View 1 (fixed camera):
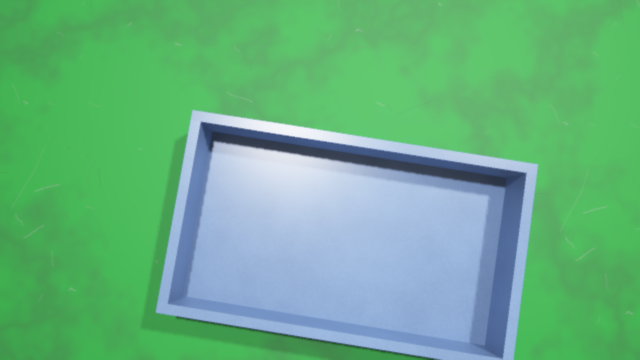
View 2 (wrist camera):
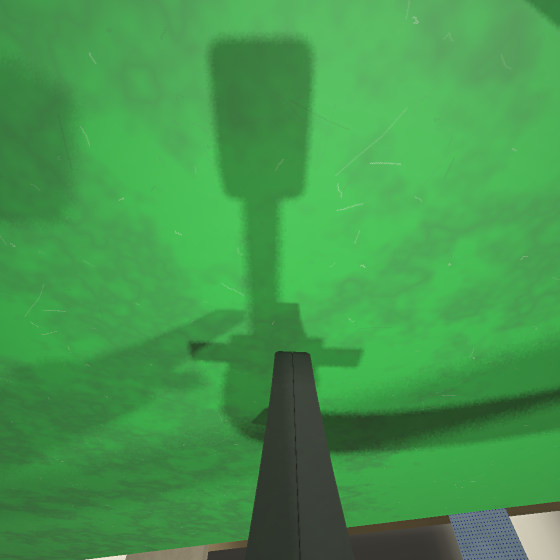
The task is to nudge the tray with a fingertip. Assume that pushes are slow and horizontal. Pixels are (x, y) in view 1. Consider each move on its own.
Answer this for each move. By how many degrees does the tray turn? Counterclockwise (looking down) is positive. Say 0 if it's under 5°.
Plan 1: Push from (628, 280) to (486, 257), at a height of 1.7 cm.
0
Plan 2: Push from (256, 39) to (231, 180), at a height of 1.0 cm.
16
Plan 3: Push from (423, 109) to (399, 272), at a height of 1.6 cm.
-29
